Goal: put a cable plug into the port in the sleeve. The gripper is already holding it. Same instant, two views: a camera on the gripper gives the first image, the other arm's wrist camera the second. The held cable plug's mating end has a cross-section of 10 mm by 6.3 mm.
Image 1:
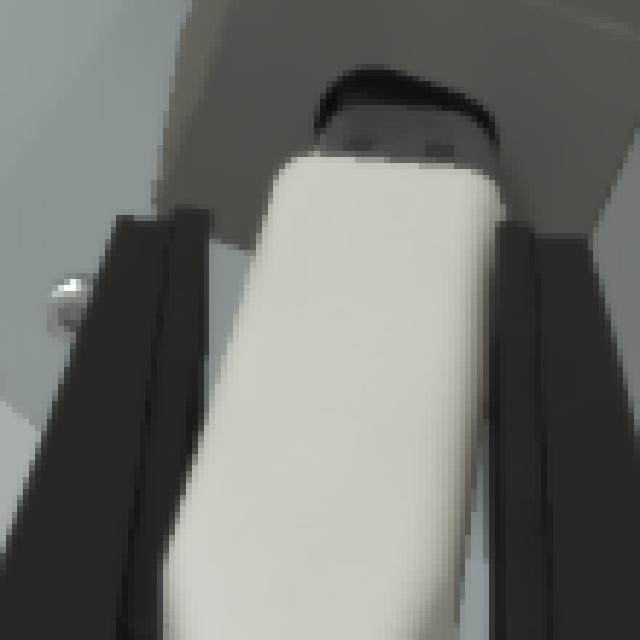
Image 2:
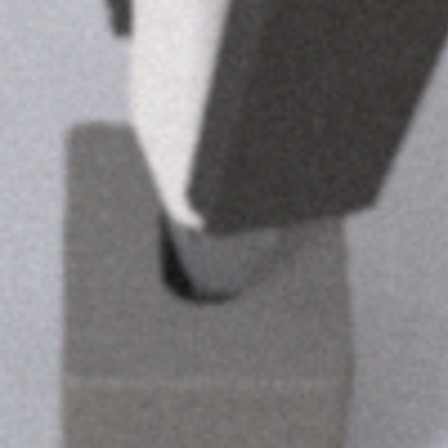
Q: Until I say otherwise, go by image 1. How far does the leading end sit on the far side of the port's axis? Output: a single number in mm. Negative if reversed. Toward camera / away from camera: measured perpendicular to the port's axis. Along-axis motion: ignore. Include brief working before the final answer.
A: Image 1: leading end at (406, 155), port at (407, 134)
Image 2: leading end at (218, 238), port at (205, 246)
Let g be the gap along the axis, d the offset away from image 1's camera, and s the offset to the right in image 1
s ≈ 0.0 mm
In image 1 it looks 1.2 mm out along the axis: 0.46 g + 0.89 d = 1.2
In image 2 it looks 1.0 mm across the axis (right is positive): 0.92 d - 0.4 s = 1.0
Solving: g = 0.5 mm, d = 1.1 mm
So: 1.1
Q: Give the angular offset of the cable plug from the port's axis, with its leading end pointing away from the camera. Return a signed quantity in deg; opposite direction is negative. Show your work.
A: If it were straight, the cable plug would be seen about 28° from end-on
It's seen about 26° from end-on
Its tail end leans 28 - 26 = 2° toward the camera, so its leading end points away from the camera
So: 2
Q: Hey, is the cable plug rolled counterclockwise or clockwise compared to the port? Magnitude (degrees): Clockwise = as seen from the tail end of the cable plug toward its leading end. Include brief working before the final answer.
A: Across its leading end, its midline runs from (319, 148) to (493, 163)
Matched to the port, that would run from (325, 123) to (488, 188)
So it's rolled about 18° counterclockwise
So: 18° counterclockwise
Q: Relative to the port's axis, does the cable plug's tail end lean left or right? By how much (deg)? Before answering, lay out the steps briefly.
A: Leading end at (406, 155)
30 mm back along its center line: (348, 436)
If it were straight, that would be at (403, 461)
The difference has a component of 55.4 px left
At about 20.83 px/mm, that's 55.4 / 20.83 = 2.7 mm
Its tail end leans asin(2.7 / 30) = 5° that way, so its leading end points right
So: 5° left
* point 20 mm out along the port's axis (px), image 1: (405, 322)
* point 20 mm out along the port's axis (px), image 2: (215, 65)
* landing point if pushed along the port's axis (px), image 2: (218, 243)
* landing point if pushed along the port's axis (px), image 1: (406, 150)
